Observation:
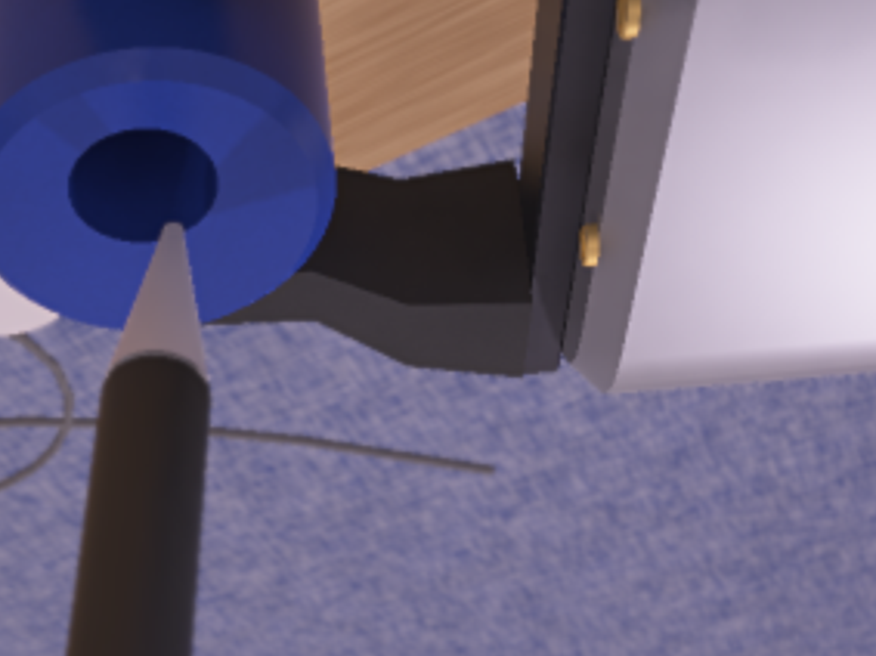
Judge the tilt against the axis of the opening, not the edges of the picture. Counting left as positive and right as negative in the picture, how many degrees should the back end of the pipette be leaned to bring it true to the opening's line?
-5°
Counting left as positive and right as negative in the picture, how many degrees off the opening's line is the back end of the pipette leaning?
5°
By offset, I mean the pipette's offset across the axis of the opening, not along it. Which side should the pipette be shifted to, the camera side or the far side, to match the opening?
The camera side, 4.8 mm.
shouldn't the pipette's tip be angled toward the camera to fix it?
yes
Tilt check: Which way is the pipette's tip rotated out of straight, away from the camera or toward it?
The tip is rotated 10° away from the camera.
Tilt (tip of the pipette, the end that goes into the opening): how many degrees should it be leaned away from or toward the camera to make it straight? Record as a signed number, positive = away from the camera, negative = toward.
-10°
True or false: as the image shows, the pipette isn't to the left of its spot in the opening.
True
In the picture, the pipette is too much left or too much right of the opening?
Too much right
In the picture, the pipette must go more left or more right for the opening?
More left
